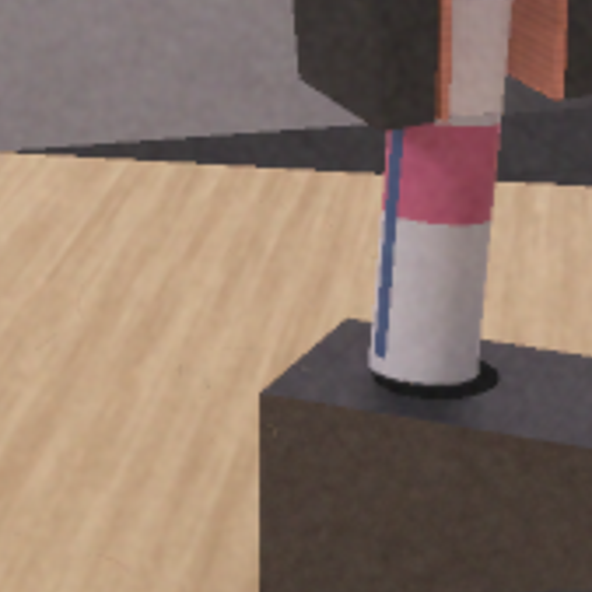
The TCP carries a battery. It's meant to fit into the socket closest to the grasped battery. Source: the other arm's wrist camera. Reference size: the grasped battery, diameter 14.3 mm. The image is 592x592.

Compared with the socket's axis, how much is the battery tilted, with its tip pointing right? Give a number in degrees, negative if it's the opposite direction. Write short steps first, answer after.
Tip at (423, 371)
30 mm back along its center line: (442, 146)
If it were straight, that would be at (430, 151)
The difference has a component of 12.5 px right
At about 7.88 px/mm, that's 12.5 / 7.88 = 1.6 mm
Its tail end leans asin(1.6 / 30) = 3° that way, so its tip points left
Answer: -3
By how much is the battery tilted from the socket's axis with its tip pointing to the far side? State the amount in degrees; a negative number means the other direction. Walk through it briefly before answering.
Tip at (423, 371)
30 mm back along its center line: (442, 146)
If it were straight, that would be at (430, 151)
The difference has a component of 7.5 px to the far side
At about 2.19 px/mm, that's 7.5 / 2.19 = 3.4 mm
Its tail end leans asin(3.4 / 30) = 7° that way, so its tip points to the near side
Answer: -7
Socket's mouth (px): (436, 375)
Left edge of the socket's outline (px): (372, 372)
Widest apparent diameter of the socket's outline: 127 px
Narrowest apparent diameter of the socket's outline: 47 px
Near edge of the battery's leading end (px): (423, 385)
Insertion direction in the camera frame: [-0.06, 0.92, 0.40]
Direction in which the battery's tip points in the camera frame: [-0.11, 0.95, 0.29]
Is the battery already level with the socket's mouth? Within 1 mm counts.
Yes
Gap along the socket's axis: 1.0 mm
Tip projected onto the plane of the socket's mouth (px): (423, 377)
